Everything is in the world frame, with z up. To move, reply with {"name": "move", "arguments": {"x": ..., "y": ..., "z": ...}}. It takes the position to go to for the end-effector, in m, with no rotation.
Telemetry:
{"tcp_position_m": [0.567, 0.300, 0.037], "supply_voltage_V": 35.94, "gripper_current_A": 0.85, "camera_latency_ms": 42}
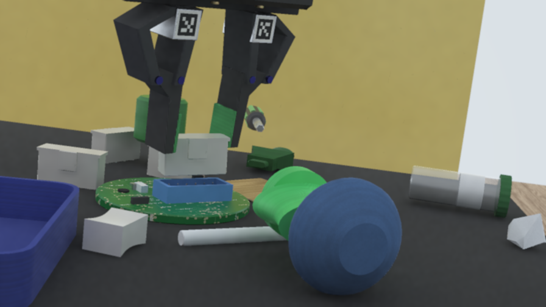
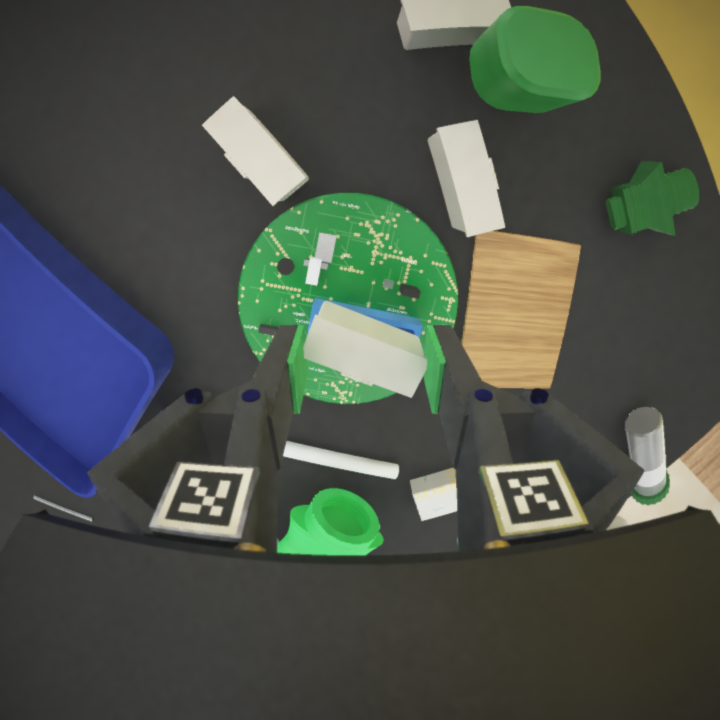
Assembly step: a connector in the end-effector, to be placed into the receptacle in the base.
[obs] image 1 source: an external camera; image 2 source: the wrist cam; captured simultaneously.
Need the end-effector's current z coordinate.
0.037

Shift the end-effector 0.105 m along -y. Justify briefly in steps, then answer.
Now at [0.567, 0.300, 0.037]
Move by [0.000, -0.105, 0.000]
x: 0.567 + 0.000 = 0.567
y: 0.300 - 0.105 = 0.195
z: 0.037 + 0.000 = 0.037
Answer: {"name": "move", "arguments": {"x": 0.567, "y": 0.195, "z": 0.037}}
